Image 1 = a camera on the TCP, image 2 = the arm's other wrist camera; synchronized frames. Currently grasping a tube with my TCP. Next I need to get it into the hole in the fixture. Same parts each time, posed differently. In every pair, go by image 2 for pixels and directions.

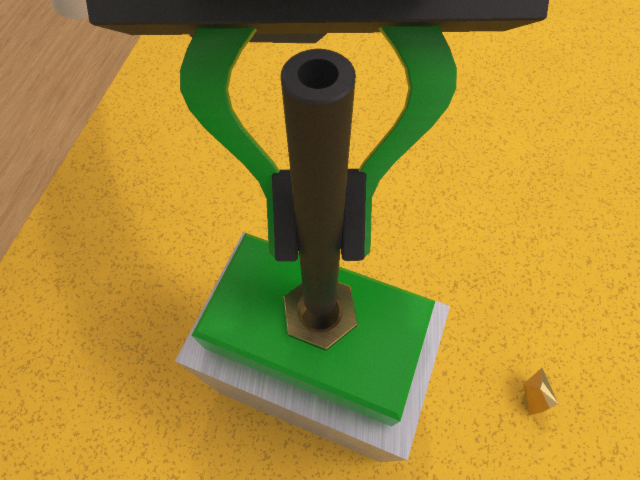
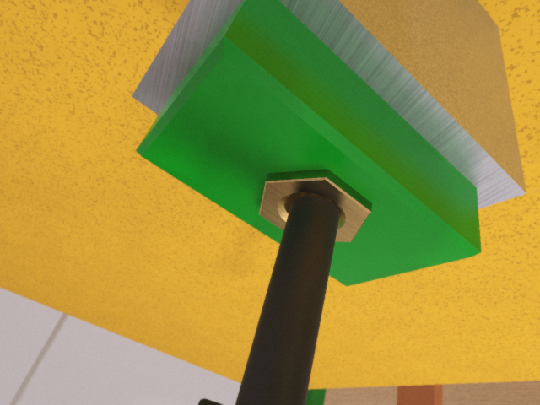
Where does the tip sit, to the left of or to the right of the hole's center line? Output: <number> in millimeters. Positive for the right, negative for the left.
0.8
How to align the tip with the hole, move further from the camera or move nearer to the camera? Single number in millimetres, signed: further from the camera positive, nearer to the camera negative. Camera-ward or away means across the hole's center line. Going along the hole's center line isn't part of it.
3.3
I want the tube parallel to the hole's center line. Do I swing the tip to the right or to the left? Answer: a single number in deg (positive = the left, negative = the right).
0
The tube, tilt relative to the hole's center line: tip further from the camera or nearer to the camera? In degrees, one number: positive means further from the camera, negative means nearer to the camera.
0
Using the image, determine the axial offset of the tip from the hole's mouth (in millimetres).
1.2

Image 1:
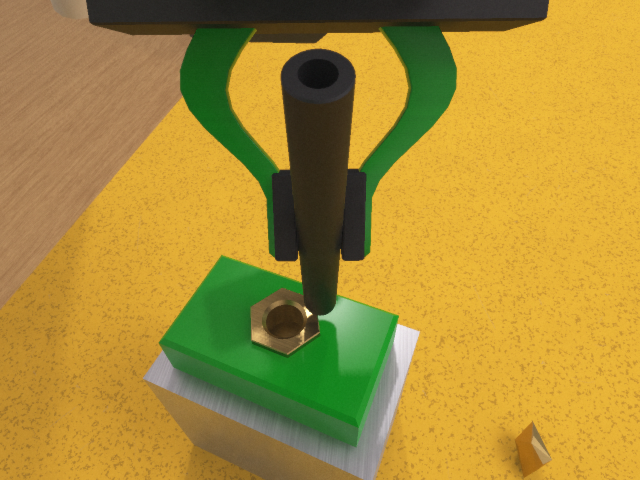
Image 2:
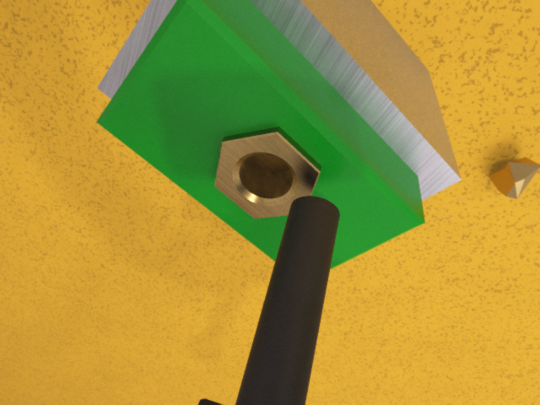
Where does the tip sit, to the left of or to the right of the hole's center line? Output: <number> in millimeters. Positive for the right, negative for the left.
14.9
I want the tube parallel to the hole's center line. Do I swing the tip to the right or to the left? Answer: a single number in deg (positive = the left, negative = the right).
1
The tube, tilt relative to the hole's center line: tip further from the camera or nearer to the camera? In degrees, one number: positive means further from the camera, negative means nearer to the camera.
-14
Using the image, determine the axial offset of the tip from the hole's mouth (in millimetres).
8.2

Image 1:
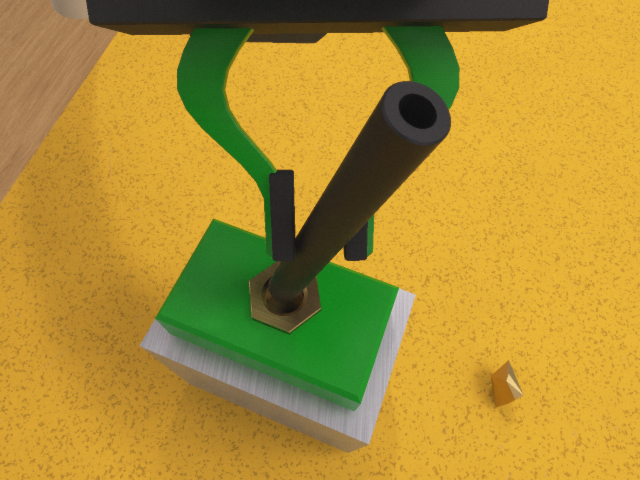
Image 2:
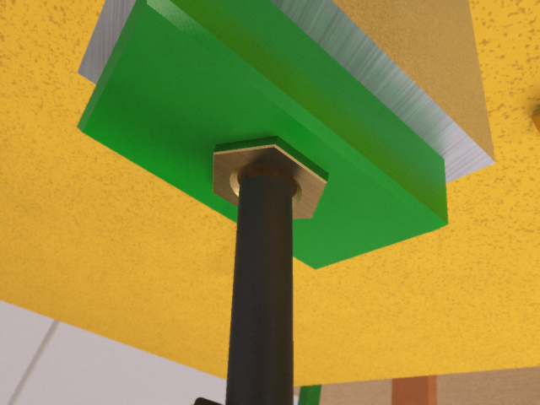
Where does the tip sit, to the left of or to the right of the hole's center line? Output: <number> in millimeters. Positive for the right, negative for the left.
0.1
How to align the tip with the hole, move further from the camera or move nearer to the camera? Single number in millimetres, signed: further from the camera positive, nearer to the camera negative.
2.3
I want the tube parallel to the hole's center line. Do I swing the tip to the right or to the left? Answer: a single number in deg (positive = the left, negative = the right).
-13
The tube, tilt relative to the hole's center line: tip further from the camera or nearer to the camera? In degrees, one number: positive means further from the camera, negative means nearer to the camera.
-7
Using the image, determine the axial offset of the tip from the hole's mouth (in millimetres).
1.8
